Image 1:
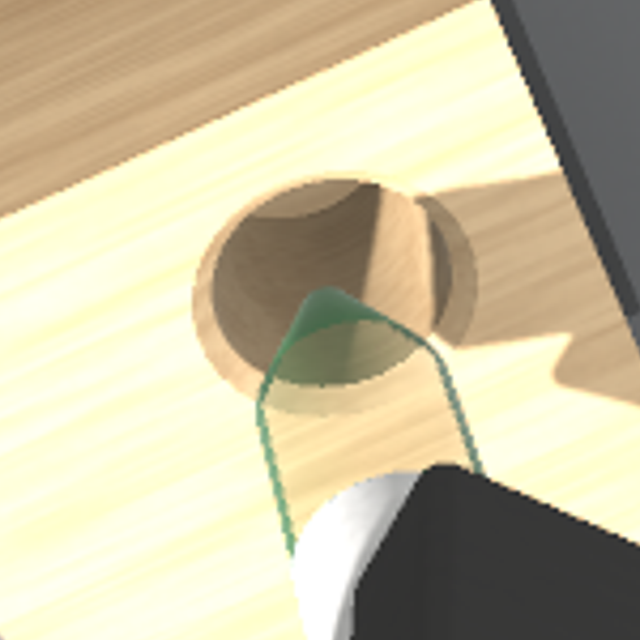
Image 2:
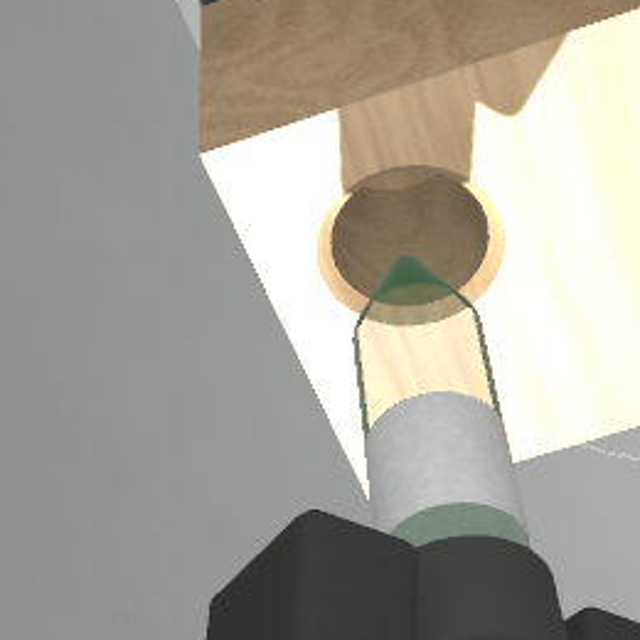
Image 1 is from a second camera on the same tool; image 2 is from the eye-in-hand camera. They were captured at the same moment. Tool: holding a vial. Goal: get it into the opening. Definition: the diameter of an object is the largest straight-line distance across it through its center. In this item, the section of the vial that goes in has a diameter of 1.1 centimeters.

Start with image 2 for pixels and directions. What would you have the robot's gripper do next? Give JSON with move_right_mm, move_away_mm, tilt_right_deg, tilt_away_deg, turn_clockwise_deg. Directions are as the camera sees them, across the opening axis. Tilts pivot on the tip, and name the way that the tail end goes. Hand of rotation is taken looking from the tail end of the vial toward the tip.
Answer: {"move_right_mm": 0.7, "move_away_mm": -0.7, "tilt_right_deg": 0, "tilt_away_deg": 0, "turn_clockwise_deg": 0}
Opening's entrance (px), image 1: (336, 298)
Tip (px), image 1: (326, 307)
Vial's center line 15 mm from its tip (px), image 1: (372, 461)
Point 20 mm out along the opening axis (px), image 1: (399, 506)
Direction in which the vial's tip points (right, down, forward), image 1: [-0.24, -0.66, 0.71]
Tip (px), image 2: (406, 268)
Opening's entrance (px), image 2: (411, 249)
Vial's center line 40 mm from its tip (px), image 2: (463, 611)
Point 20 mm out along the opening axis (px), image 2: (437, 396)
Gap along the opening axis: 1.7 mm
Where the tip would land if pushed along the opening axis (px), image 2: (404, 257)
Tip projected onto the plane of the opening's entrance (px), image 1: (321, 291)
